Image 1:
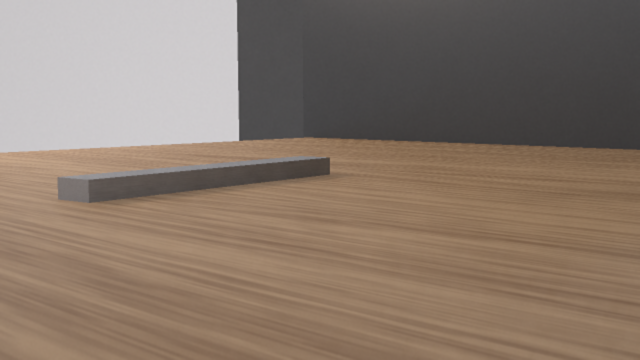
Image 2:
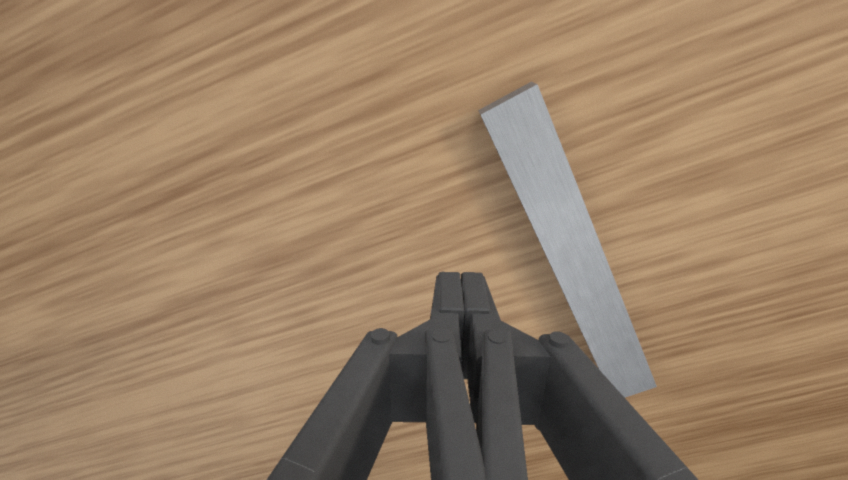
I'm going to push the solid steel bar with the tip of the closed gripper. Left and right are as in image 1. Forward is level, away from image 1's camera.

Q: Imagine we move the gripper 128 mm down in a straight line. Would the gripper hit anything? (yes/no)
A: no
